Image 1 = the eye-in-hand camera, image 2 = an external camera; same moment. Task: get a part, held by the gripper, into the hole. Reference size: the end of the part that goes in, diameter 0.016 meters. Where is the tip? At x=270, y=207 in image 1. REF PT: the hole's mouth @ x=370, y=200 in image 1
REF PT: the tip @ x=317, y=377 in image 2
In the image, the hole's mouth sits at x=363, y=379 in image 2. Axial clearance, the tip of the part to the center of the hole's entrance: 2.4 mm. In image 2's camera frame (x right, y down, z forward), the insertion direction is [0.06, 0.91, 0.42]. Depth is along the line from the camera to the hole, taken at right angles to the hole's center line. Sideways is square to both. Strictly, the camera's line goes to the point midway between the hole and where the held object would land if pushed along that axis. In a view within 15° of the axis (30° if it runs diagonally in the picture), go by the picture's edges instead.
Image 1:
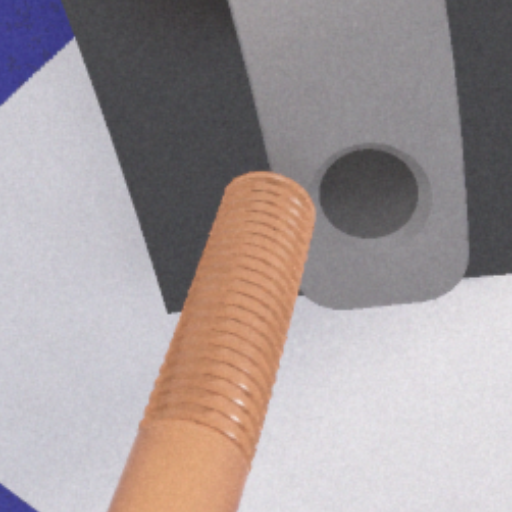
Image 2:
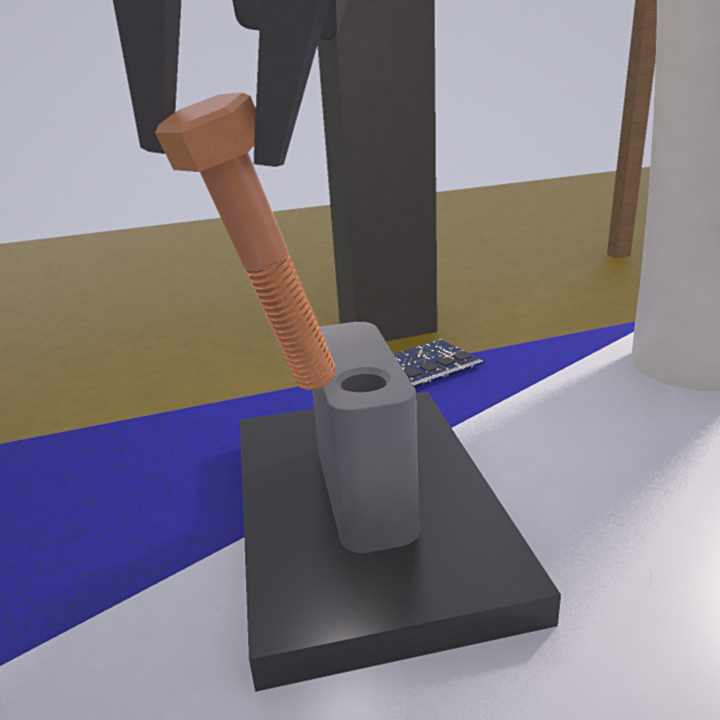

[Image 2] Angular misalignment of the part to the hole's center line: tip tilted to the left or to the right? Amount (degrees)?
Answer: Right, 14°
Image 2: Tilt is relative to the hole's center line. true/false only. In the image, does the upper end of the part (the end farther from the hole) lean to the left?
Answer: true
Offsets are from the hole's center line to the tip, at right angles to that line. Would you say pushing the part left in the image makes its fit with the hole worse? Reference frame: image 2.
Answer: Yes
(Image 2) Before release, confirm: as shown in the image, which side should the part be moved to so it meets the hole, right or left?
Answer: Right
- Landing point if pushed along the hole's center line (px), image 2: x=317, y=382
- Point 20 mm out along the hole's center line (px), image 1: x=389, y=262
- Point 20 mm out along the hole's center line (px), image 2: x=360, y=330
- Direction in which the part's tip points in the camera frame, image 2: [0.29, 0.77, 0.58]
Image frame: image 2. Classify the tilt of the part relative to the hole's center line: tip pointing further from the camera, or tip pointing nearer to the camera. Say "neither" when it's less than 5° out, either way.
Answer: Further
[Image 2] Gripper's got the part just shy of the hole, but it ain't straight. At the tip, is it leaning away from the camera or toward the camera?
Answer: Away
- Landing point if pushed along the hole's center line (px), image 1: x=269, y=200
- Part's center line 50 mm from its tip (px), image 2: x=267, y=262
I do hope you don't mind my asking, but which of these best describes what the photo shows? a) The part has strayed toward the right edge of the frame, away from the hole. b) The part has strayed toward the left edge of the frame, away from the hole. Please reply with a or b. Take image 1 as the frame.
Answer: b
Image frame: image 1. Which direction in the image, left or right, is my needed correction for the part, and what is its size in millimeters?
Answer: Right, 17 mm
